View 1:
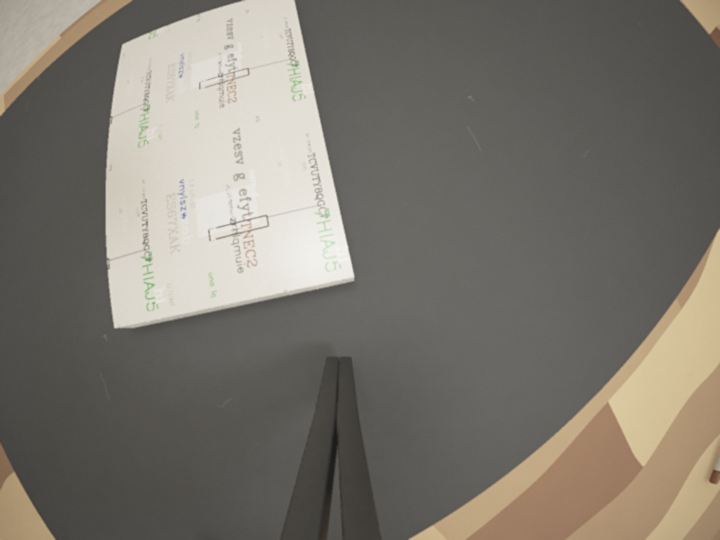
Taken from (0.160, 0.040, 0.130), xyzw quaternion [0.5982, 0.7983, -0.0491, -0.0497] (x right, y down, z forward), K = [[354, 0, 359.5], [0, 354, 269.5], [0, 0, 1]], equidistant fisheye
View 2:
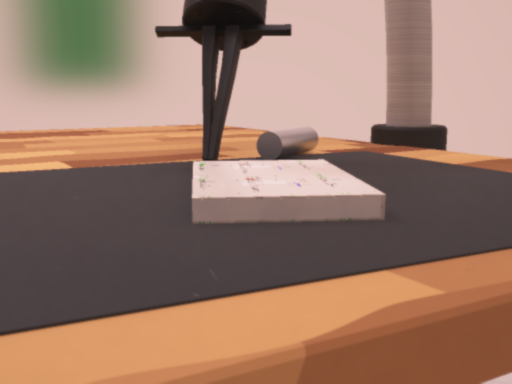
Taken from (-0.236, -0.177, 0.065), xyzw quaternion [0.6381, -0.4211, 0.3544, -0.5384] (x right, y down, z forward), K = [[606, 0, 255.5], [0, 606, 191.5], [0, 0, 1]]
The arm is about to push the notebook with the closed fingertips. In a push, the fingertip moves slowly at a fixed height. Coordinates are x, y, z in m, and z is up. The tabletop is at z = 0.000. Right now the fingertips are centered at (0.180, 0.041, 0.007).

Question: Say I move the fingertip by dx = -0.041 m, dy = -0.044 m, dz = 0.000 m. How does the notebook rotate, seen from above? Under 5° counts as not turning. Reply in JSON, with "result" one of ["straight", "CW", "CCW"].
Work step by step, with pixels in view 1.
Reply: The push goes from (339, 375) to (256, 229).
In view 1, it goes mostly up.
The center of mass is at (205, 131).
The push's line passes through the center of mass.
Pushing up, through the center of mass, slides it with almost no turn.
Answer: {"result": "straight"}
